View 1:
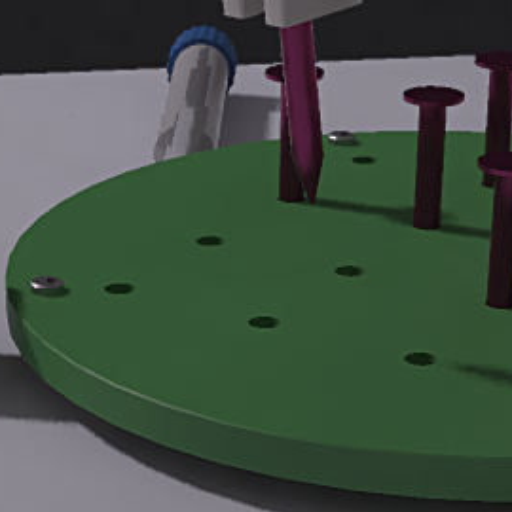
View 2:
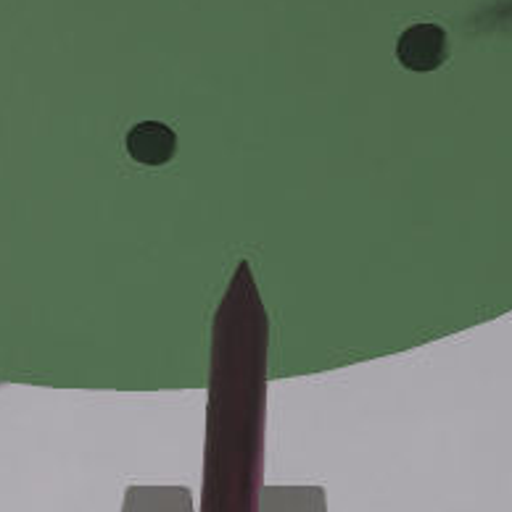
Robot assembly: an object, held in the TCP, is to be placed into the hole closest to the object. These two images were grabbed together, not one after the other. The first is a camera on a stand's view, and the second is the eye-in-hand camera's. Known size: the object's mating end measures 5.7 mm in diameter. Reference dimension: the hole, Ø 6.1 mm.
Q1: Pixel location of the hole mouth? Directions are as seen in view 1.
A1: (264, 322)
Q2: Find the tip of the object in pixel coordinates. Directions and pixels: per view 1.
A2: (312, 203)
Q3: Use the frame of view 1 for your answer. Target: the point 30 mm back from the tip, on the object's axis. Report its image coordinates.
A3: (296, 37)
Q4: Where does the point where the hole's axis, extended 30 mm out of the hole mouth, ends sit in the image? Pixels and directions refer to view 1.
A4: (267, 167)
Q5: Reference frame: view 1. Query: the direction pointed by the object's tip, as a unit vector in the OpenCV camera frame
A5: [0.12, 0.87, 0.48]
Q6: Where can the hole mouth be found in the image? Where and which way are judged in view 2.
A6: (151, 143)
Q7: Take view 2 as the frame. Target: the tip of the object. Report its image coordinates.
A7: (243, 262)
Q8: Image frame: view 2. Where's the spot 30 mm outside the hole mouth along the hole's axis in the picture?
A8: (143, 311)
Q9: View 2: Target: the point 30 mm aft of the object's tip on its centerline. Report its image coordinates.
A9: (232, 496)
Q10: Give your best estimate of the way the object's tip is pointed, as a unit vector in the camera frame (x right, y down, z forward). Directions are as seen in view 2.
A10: [0.00, -0.79, 0.61]
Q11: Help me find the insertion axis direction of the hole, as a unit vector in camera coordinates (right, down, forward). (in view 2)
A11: [-0.06, -0.73, 0.69]
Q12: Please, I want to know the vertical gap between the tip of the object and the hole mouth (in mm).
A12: 25.5 mm
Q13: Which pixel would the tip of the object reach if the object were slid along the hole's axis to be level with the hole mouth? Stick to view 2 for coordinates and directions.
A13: (240, 124)
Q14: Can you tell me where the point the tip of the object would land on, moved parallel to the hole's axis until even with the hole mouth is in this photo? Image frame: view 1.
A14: (308, 336)
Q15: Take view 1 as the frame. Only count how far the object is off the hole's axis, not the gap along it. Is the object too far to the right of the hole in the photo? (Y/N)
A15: Y
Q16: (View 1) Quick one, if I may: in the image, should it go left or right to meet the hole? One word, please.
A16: left
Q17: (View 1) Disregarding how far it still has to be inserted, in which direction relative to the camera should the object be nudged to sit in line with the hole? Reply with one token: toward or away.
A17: away
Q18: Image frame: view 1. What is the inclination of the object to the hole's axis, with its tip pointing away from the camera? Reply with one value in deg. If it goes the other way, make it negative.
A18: 1
